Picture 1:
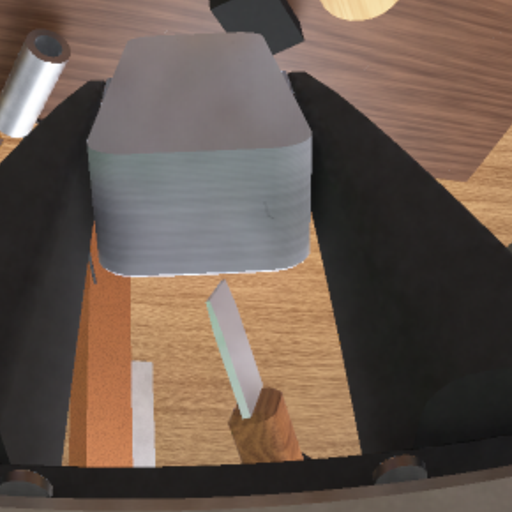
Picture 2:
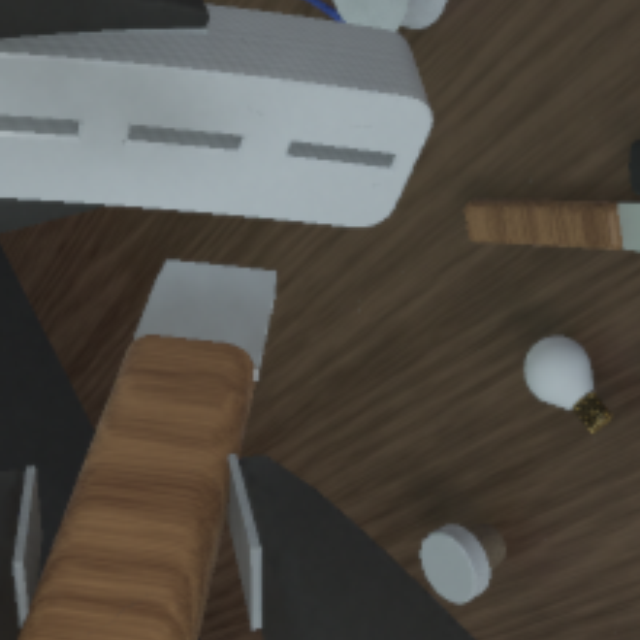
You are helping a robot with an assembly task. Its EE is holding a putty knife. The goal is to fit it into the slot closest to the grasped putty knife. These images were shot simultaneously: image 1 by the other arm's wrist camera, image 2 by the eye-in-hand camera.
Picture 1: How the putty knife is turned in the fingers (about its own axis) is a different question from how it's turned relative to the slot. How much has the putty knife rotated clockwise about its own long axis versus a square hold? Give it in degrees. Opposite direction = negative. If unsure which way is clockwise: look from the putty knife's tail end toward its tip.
2

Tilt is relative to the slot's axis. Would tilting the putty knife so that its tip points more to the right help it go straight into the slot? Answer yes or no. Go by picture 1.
yes

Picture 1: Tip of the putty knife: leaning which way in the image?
Left

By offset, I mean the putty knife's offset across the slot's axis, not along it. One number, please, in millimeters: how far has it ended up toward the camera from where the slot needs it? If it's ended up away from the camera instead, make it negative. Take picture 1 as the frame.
-3.4 mm

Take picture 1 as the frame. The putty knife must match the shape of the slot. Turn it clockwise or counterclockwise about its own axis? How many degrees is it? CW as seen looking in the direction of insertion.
11 degrees clockwise

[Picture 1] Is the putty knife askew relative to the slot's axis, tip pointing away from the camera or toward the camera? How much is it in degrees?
18 degrees away

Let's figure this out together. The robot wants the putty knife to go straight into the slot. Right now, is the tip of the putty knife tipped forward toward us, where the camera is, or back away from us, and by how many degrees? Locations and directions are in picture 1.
Back away from us, 18 degrees.
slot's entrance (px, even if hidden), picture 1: (206, 168)
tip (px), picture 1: (215, 289)
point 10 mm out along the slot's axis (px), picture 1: (208, 208)
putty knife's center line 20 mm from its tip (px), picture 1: (239, 360)
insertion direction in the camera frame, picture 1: [-0.05, -0.96, -0.28]
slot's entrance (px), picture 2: (185, 140)
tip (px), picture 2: (221, 267)
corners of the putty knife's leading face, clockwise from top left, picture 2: (167, 259), (277, 271), (276, 276), (167, 264)
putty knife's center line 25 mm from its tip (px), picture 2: (199, 343)
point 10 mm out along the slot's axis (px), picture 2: (190, 175)
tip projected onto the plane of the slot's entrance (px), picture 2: (203, 137)
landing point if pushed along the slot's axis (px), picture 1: (211, 163)
